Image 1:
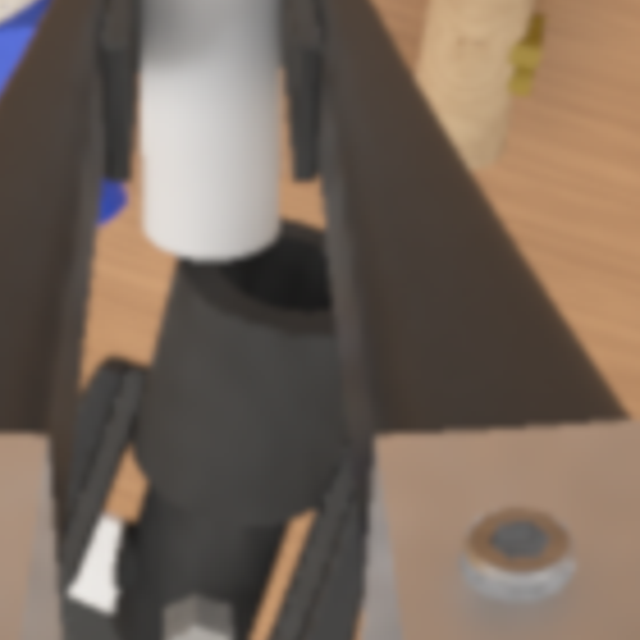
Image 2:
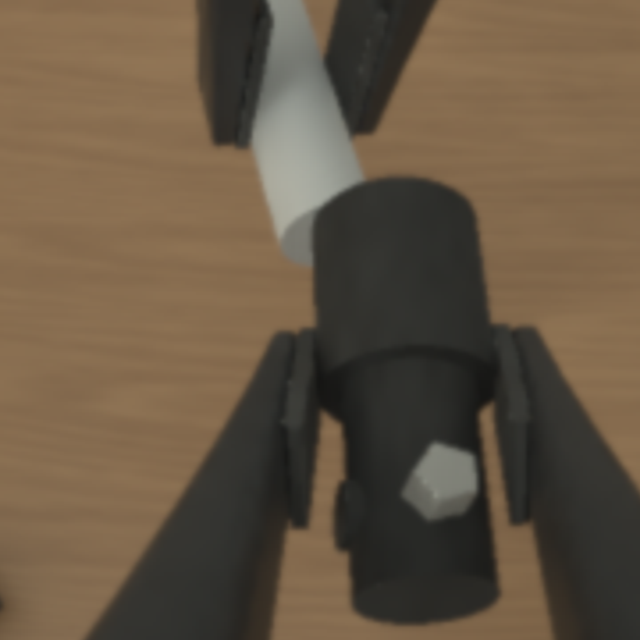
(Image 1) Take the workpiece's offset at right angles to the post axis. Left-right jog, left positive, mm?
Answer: 6.0 mm
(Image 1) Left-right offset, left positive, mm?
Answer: -6.0 mm
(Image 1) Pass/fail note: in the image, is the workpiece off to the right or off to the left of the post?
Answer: Off to the right
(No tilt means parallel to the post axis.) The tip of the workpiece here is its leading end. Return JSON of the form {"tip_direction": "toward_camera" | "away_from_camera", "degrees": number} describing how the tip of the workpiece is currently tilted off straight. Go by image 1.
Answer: {"tip_direction": "toward_camera", "degrees": 2}
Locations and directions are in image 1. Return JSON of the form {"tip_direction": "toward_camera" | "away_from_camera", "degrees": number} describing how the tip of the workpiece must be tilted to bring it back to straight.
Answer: {"tip_direction": "away_from_camera", "degrees": 2}
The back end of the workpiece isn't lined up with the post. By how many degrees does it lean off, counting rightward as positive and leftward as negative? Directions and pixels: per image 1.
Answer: -12°
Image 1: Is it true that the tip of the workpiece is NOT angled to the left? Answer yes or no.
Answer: yes
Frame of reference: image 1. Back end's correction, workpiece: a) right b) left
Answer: a
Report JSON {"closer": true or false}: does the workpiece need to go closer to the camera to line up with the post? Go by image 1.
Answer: {"closer": false}
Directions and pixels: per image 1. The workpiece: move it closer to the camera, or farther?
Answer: Farther
